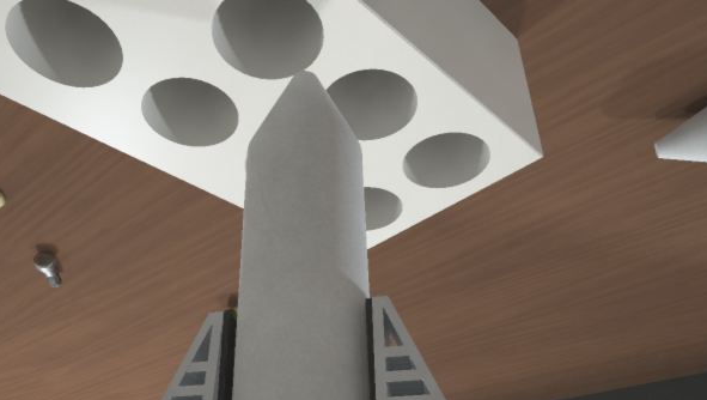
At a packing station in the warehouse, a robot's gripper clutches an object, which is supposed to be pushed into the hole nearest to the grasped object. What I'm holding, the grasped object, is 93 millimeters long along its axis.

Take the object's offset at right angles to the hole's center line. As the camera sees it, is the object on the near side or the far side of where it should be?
the far side

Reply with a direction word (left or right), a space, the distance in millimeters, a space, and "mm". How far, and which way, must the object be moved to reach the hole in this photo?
left 9.9 mm
